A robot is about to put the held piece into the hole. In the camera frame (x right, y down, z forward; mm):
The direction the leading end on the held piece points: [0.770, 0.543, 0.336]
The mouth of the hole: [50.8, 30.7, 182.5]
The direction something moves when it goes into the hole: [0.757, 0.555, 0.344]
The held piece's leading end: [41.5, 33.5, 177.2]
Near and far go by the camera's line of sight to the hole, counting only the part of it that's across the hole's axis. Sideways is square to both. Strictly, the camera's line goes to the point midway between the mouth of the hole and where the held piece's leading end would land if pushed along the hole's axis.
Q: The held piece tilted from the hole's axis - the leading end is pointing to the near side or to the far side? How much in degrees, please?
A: 0.5° to the near side
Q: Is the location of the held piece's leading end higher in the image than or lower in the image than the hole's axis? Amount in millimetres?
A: 8 mm lower
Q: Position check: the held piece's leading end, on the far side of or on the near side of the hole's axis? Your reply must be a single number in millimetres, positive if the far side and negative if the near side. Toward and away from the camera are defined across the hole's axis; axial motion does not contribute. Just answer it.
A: -3
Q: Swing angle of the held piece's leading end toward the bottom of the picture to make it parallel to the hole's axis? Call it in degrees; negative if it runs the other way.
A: 1.0
